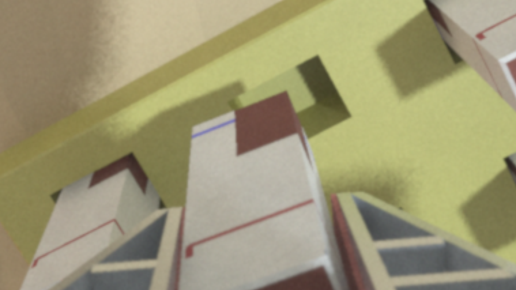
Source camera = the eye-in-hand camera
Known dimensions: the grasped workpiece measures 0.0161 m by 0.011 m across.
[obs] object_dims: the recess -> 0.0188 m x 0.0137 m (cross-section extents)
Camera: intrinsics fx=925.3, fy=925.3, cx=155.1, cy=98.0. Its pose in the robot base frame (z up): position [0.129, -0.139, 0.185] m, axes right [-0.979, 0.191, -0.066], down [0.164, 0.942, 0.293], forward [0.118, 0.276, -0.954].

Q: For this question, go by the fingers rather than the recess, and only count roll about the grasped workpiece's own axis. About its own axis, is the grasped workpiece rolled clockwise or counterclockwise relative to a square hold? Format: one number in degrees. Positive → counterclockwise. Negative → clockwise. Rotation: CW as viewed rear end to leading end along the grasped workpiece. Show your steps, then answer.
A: Across its leading end, its midline runs from (209, 154) to (295, 120)
Square in the fingers, that would run from (206, 142) to (298, 133)
So it's rolled about 17° counterclockwise
=> 17
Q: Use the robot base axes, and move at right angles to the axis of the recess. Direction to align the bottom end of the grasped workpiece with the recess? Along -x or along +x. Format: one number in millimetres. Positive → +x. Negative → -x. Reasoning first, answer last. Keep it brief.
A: Move right ≈ 7.1 mm, along [-1.00, 0.00, 0.00]
Move farther from the camera ≈ 4.0 mm, along [0.00, 1.00, 0.00]
x: 7.1 × -1.0 + 4.0 × 0.0 = -7.1 mm
=> -7.1
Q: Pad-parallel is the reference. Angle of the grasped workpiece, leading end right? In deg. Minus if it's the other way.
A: 0
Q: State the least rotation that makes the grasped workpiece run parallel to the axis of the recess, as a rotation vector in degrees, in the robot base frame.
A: [0, 0, 0]
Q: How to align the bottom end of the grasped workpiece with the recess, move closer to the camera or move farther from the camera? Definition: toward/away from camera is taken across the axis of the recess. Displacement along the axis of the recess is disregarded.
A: Farther
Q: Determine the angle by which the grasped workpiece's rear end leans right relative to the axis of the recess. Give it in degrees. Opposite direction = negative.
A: 0
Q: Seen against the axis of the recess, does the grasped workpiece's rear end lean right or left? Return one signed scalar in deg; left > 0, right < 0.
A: 0
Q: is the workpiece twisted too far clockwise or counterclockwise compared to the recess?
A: clockwise
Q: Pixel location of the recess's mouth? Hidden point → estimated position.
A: (289, 109)
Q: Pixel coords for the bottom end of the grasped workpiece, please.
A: (252, 137)
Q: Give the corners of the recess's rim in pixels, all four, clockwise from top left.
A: (227, 101), (318, 54), (352, 116), (262, 162)
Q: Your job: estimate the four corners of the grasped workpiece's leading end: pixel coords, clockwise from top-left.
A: (197, 127), (284, 93), (306, 147), (221, 180)
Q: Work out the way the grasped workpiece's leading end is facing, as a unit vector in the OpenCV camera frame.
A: [0.07, -0.29, 0.95]
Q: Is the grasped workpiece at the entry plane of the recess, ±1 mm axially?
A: No
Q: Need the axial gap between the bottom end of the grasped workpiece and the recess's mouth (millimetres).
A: 23.5 mm
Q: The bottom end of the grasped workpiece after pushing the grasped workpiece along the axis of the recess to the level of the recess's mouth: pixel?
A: (247, 95)
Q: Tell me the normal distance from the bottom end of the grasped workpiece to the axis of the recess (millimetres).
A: 8.2 mm
